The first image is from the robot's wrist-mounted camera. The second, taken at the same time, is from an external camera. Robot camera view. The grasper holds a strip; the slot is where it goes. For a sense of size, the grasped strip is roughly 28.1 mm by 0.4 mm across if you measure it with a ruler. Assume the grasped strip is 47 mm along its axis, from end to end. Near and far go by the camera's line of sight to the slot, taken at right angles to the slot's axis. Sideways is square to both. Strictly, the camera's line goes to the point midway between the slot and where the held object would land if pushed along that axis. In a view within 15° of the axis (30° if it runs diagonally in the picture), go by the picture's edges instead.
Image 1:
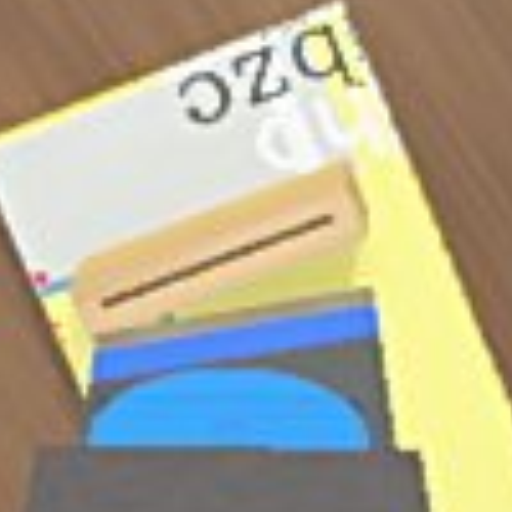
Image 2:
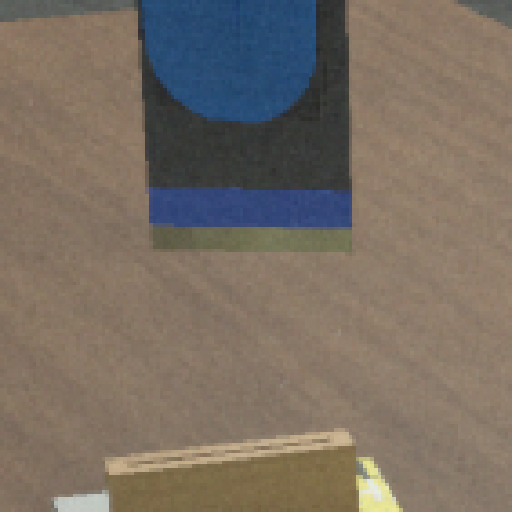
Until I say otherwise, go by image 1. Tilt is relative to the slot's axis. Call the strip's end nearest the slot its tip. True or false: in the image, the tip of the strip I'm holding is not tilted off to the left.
False

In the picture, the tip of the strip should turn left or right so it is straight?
right

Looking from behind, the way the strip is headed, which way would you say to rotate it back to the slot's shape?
Counterclockwise.

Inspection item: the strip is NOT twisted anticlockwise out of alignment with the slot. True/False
True

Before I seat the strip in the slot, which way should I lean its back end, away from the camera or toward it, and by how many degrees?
Toward the camera, by 6 degrees.

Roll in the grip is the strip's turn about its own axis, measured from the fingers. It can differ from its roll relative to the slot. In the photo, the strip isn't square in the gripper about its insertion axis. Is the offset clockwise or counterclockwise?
Counterclockwise

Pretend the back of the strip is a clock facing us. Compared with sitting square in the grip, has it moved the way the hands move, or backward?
It has moved backward, 11°.

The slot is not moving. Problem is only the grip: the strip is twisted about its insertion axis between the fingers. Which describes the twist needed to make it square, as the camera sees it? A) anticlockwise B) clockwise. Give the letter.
B

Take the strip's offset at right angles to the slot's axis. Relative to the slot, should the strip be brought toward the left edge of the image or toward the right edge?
It should be brought toward the left edge.

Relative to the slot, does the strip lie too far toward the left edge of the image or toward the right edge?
It lies too far toward the right edge.

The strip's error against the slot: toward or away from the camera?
Toward
